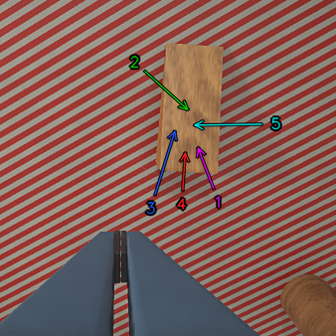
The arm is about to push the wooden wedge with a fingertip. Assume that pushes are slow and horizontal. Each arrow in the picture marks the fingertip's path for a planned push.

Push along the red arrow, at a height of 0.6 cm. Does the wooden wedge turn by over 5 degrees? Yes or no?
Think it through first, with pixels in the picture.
The push goes from [182, 190] to [185, 153].
In the picture, it goes mostly up.
The center of mass is at [188, 124].
The push's line passes through the center of mass.
Pushing up, through the center of mass, slides it with almost no turn.
Answer: No
